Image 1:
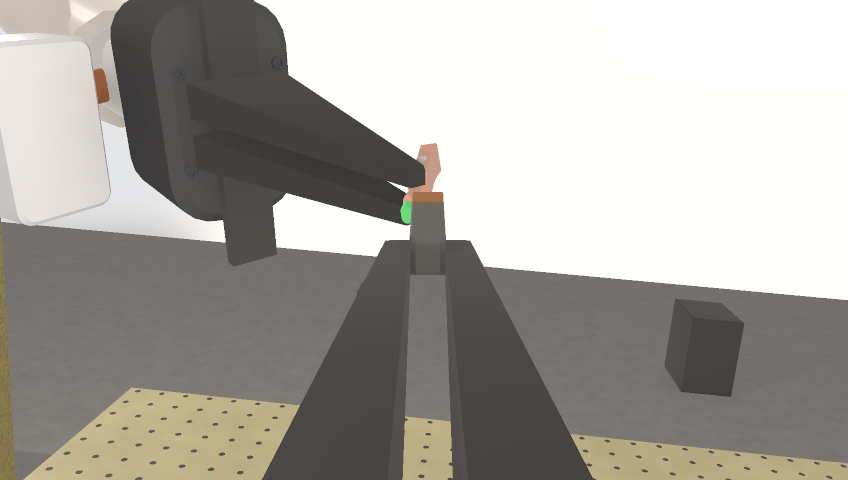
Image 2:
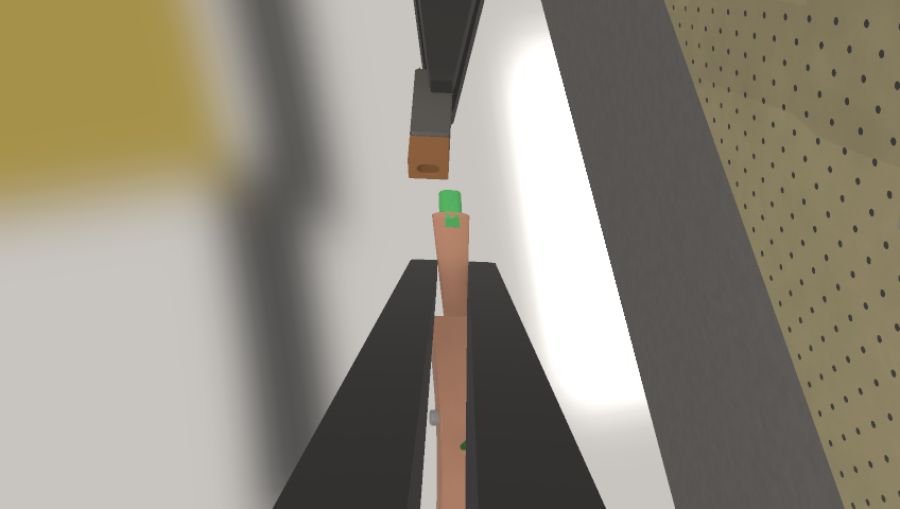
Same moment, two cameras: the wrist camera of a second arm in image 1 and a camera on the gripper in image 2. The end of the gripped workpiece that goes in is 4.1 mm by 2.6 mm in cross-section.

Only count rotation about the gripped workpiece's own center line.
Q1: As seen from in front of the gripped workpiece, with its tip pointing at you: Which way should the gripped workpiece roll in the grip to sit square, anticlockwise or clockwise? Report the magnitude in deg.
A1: 10° clockwise

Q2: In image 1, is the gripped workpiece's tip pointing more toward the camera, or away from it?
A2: toward

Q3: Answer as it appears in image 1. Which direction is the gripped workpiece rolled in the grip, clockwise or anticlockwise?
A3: anticlockwise

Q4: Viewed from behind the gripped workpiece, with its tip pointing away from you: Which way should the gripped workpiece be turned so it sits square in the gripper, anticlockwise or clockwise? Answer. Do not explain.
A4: anticlockwise

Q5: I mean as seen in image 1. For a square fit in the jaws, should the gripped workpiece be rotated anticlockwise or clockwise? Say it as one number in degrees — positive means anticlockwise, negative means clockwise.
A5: -10
